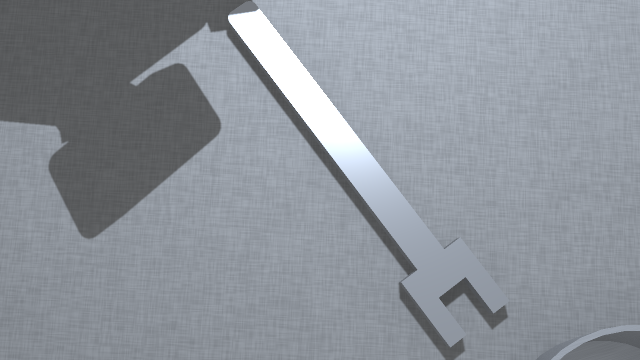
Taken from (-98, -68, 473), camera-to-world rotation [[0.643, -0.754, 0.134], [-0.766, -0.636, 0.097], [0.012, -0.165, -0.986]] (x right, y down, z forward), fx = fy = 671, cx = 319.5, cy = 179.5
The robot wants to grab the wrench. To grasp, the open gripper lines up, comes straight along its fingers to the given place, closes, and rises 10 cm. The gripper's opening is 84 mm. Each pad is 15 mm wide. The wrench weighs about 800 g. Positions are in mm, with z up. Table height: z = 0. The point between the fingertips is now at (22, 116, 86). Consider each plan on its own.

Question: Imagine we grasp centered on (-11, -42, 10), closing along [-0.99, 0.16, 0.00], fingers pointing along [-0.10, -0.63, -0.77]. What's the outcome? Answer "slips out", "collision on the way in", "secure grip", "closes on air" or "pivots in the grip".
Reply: secure grip

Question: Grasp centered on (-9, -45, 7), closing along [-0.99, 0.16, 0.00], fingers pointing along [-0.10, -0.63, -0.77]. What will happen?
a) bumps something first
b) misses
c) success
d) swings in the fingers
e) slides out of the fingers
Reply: c

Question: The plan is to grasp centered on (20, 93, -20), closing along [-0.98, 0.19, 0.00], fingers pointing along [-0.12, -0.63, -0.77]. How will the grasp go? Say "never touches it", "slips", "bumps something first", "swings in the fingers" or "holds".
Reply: bumps something first

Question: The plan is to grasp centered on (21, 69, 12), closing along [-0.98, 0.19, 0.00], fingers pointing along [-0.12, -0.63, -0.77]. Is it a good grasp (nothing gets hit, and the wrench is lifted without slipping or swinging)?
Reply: No

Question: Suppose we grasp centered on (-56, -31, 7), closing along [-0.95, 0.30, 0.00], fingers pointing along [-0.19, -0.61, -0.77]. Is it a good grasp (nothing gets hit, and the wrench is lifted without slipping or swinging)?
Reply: No

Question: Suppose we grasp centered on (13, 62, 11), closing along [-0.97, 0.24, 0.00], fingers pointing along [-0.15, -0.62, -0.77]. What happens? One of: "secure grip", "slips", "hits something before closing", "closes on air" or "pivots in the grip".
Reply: pivots in the grip

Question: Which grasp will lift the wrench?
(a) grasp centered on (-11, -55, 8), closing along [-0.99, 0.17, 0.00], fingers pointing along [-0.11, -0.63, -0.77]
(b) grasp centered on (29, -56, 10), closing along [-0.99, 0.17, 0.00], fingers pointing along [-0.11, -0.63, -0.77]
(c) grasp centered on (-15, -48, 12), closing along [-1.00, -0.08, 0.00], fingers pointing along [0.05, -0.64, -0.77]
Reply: (a)
